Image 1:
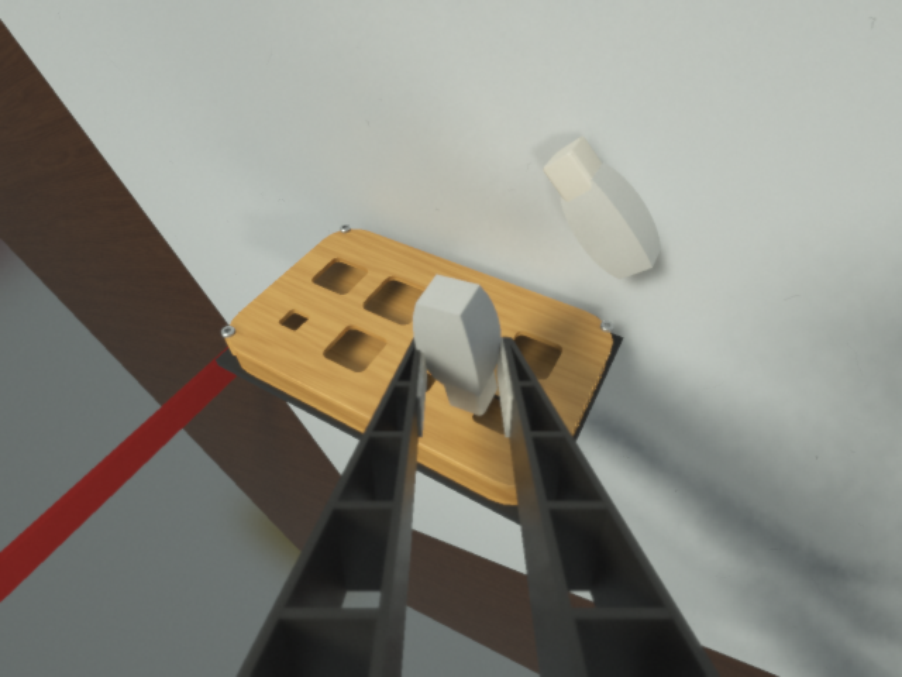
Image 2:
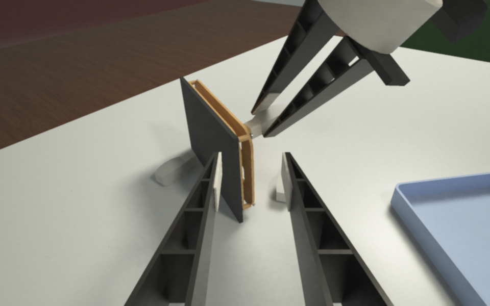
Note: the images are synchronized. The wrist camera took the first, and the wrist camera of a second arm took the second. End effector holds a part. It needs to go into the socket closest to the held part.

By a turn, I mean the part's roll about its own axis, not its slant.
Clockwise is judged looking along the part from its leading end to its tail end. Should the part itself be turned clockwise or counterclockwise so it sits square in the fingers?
Clockwise
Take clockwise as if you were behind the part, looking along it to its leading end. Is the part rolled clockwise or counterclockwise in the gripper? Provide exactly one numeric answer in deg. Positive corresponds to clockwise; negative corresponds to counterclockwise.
28
